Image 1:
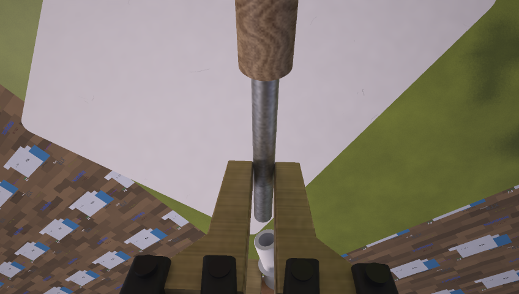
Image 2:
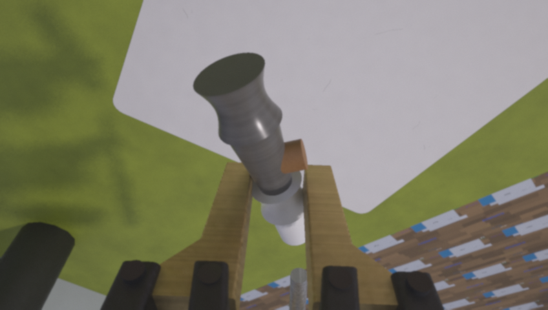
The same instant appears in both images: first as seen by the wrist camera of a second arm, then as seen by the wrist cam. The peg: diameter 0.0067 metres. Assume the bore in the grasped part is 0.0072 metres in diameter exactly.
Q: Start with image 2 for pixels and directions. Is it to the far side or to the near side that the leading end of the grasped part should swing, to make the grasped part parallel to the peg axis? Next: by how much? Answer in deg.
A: near side, 12 degrees
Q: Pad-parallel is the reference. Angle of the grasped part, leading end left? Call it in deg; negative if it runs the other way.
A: -17
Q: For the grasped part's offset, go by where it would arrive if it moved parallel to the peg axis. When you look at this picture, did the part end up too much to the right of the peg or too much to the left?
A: left
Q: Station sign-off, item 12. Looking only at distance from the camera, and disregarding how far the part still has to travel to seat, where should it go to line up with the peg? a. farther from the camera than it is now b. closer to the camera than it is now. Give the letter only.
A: b
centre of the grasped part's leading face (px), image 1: (266, 239)
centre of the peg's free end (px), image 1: (262, 214)
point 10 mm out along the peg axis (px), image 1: (262, 228)
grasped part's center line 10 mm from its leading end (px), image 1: (271, 253)
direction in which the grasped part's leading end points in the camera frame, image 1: [-0.25, -0.80, -0.54]
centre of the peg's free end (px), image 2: (299, 275)
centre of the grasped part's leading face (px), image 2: (296, 230)
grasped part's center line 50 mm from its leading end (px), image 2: (248, 118)
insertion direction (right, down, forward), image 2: [0.00, 0.84, 0.55]
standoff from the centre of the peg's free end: 21.9 mm
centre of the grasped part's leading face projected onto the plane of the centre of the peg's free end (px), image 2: (294, 272)
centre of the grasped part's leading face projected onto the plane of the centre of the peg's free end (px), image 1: (267, 211)
